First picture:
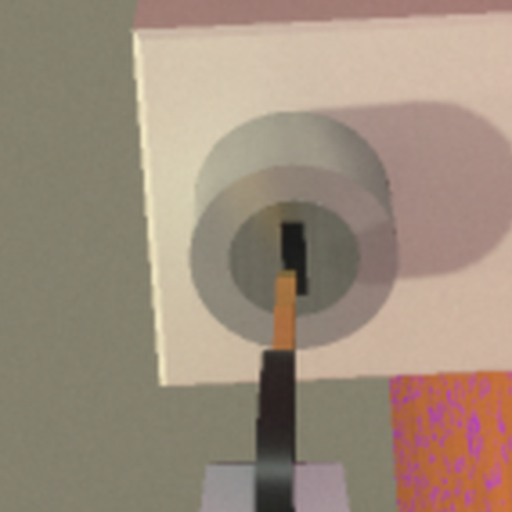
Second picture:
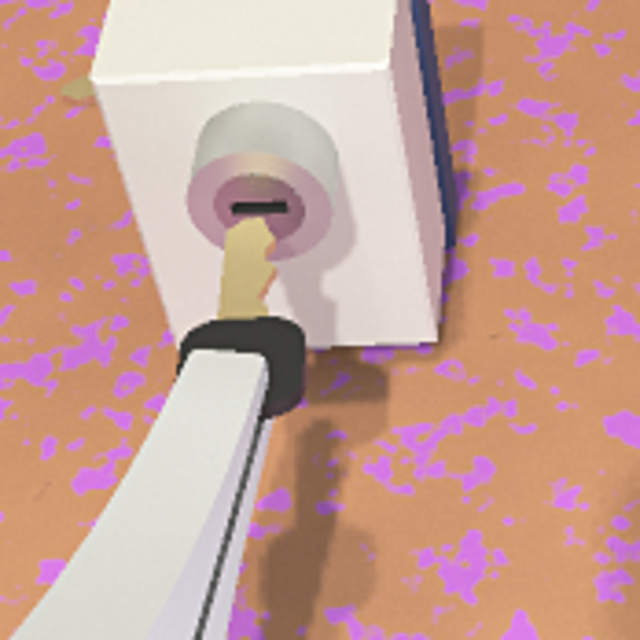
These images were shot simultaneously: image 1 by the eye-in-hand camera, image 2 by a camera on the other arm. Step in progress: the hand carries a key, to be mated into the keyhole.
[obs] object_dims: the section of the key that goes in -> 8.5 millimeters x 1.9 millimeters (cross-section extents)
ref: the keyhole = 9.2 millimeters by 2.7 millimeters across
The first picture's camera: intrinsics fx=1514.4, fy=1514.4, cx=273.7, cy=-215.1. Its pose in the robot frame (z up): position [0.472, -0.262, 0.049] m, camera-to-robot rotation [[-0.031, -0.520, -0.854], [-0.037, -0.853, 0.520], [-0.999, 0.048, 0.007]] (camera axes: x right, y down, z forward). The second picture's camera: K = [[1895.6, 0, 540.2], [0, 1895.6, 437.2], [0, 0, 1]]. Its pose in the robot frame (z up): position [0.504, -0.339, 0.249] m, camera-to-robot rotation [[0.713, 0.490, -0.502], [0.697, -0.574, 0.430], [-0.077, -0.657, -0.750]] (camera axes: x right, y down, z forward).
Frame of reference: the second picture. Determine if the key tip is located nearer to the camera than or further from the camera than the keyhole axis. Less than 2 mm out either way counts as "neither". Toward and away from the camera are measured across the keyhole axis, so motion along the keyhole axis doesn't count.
neither
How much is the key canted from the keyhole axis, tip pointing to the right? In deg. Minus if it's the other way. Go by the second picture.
-3
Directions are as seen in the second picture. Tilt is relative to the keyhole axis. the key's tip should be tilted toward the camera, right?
yes
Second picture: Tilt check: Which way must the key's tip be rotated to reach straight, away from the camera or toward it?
The tip must be rotated 3° toward the camera.
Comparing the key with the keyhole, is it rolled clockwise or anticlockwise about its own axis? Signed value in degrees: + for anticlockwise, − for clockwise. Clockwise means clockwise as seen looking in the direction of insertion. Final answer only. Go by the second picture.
-3
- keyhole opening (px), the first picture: (294, 259)
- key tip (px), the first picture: (287, 281)
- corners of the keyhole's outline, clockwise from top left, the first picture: (280, 222), (304, 221), (308, 295), (284, 296)
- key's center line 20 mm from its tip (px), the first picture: (281, 391)
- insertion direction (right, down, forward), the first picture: [-0.01, -0.26, 0.96]
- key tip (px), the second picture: (255, 222)
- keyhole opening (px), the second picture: (259, 208)
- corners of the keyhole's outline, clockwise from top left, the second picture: (229, 203), (286, 200), (289, 213), (232, 215)
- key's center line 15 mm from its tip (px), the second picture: (249, 286)
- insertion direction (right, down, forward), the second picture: [0.02, -0.75, 0.66]
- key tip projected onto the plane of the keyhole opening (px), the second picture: (258, 204)
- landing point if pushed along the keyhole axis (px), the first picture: (286, 259)
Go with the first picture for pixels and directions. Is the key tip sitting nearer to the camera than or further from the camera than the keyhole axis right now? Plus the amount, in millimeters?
0.0 mm
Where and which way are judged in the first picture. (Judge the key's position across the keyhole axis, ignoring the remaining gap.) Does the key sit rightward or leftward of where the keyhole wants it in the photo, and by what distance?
Leftward, 0.8 mm
